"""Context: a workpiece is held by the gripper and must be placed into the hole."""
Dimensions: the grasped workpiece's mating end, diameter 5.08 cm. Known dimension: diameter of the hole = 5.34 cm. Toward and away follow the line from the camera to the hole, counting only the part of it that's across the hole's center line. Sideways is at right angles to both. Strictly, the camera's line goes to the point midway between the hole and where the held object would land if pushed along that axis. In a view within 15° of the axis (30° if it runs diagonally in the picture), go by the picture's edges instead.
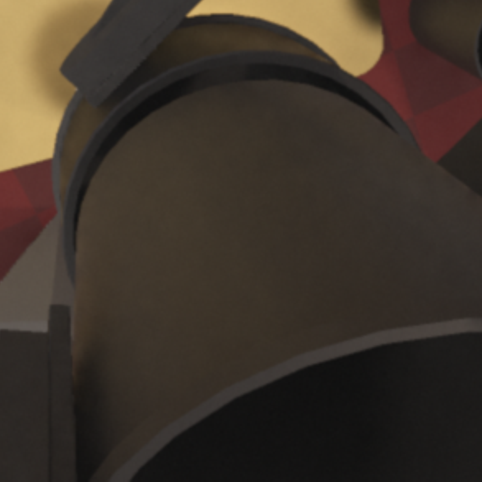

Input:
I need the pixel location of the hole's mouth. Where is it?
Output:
(245, 231)
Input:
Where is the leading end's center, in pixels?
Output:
(247, 242)
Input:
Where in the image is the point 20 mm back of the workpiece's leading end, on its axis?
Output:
(288, 328)
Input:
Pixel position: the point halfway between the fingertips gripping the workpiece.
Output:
(323, 391)
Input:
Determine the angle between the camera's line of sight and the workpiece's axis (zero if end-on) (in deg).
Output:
34
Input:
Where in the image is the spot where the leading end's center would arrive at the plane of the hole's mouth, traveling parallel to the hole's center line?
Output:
(240, 228)
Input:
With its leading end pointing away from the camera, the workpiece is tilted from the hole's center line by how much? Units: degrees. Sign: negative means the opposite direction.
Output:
-4
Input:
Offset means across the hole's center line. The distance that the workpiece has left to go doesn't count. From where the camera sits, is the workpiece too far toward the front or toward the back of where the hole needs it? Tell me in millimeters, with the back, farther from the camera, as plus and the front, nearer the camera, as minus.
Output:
-1 mm
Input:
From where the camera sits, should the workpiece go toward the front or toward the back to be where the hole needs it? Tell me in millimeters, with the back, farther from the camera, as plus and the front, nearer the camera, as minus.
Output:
+1 mm
